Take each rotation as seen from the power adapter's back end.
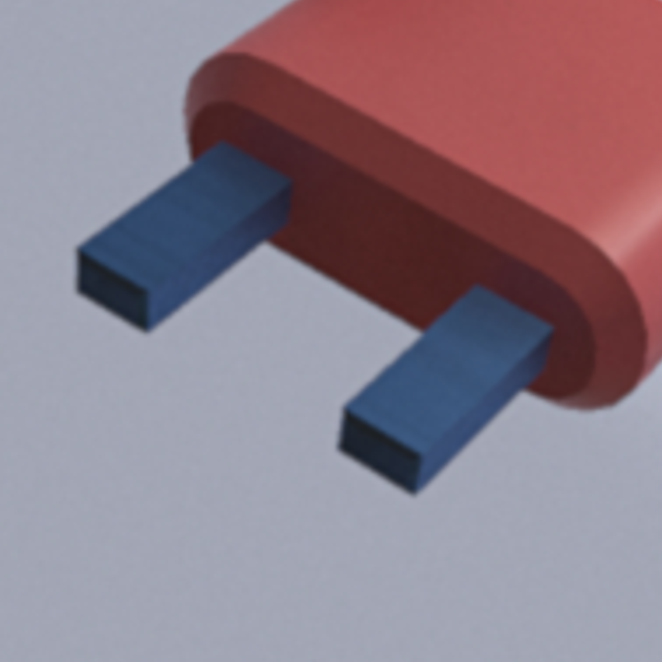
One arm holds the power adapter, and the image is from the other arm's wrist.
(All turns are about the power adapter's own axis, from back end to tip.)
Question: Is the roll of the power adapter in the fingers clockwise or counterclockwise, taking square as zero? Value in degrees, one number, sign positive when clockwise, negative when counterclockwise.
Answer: 26
